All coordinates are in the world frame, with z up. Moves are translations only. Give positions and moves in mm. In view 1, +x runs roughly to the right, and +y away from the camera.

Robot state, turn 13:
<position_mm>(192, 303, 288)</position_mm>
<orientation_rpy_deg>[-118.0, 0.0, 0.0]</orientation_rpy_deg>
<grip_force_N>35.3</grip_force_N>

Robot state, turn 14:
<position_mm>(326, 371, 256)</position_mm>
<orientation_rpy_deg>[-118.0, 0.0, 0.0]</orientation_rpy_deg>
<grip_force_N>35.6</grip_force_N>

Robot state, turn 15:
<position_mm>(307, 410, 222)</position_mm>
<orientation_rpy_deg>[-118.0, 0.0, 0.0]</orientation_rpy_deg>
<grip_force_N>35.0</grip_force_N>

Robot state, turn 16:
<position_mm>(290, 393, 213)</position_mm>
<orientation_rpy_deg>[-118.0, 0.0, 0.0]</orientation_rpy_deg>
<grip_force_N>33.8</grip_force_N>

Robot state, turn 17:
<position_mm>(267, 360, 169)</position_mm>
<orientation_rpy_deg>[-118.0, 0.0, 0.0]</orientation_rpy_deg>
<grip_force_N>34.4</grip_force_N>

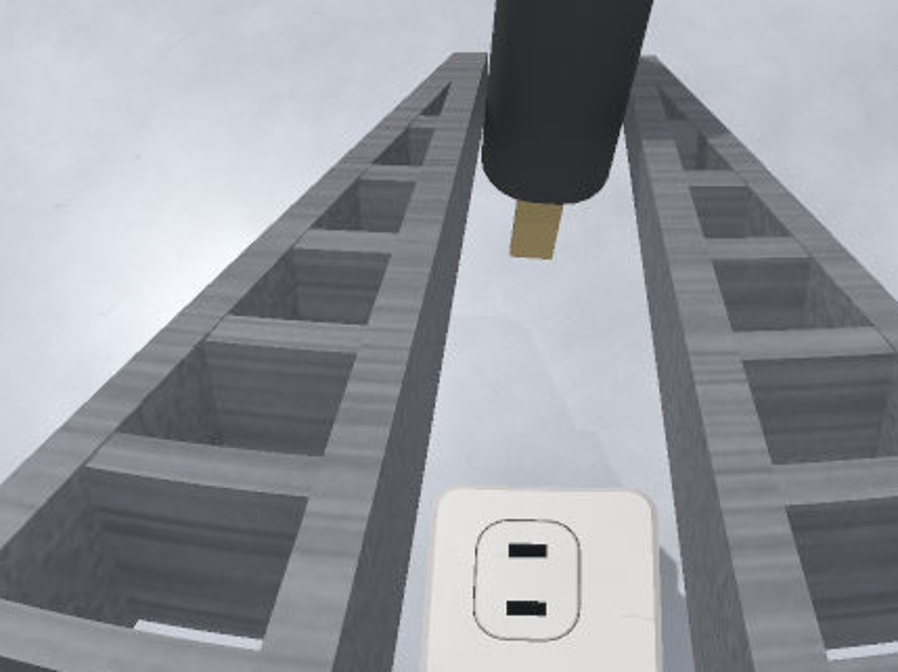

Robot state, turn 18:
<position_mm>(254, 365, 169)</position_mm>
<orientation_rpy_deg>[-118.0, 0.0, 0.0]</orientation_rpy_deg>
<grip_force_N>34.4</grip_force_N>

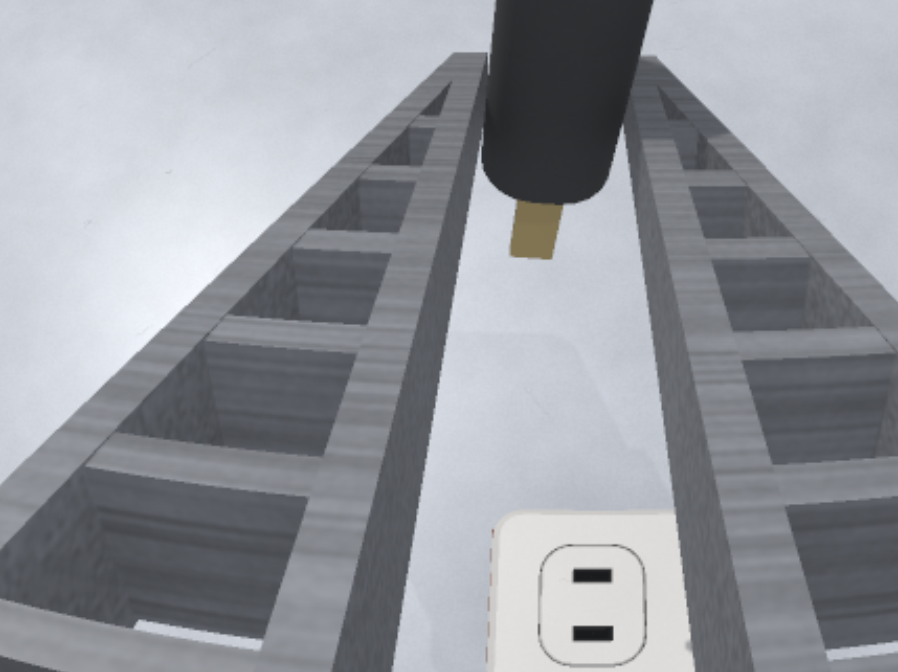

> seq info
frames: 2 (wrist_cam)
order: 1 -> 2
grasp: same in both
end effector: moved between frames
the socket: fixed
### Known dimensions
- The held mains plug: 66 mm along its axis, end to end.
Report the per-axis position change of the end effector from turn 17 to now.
(-13, 5, 0)

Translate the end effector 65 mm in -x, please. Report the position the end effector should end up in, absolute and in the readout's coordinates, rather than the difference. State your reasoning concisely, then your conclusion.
Now at (254, 365, 169)
Move by (-65, 0, 0)
x: 254 - 65 = 189
y: 365 + 0 = 365
z: 169 + 0 = 169
Answer: (189, 365, 169)
